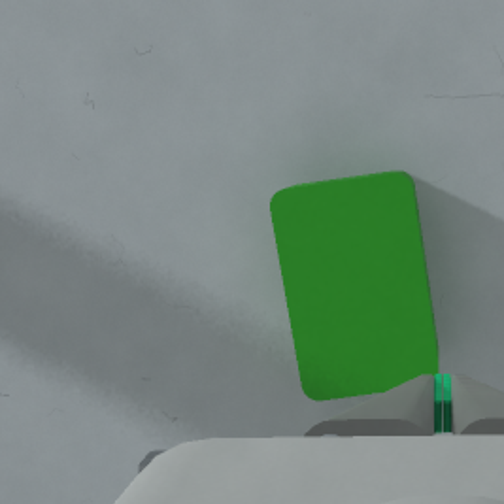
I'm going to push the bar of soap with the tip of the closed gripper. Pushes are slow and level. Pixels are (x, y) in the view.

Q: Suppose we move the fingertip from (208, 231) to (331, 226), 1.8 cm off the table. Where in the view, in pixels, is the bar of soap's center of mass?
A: (359, 283)

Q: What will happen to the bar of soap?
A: It slides, and turns clockwise by about 25° (seen from above).
